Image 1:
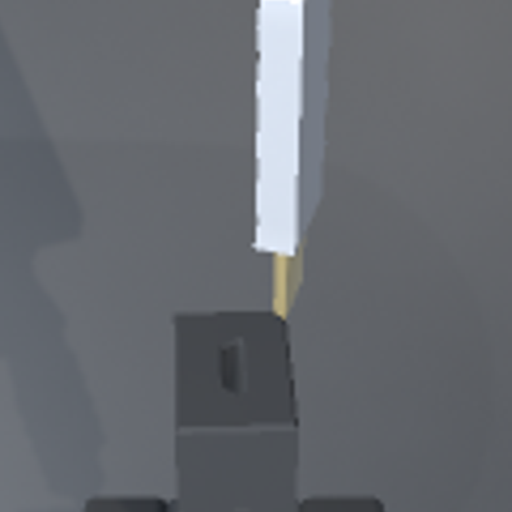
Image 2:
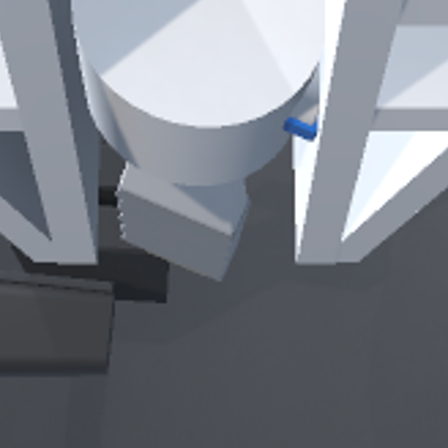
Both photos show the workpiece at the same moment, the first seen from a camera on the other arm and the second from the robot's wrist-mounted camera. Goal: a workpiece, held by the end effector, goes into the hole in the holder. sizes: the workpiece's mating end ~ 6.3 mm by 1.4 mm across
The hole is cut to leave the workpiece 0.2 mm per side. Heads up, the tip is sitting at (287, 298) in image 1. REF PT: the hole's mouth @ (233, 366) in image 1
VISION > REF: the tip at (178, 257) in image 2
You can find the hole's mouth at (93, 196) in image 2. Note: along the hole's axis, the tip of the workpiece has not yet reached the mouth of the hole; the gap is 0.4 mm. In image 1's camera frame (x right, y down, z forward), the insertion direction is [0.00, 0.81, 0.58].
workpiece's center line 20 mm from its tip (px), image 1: (292, 120)
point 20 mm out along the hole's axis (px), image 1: (232, 184)
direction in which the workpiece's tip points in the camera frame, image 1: [0.00, 0.81, 0.58]
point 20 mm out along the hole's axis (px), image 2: (83, 153)
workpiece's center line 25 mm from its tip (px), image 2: (182, 212)
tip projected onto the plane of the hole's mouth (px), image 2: (178, 258)
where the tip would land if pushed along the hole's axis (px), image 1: (287, 301)

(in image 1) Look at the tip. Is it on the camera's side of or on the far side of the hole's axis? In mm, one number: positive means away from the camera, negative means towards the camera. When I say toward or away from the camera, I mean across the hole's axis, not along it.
9

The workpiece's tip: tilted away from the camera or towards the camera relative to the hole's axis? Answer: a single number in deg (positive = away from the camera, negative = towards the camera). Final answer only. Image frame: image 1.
0

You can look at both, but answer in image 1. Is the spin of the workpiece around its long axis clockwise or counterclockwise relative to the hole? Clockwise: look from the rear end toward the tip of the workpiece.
clockwise

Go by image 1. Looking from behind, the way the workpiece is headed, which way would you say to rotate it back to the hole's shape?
Counterclockwise.
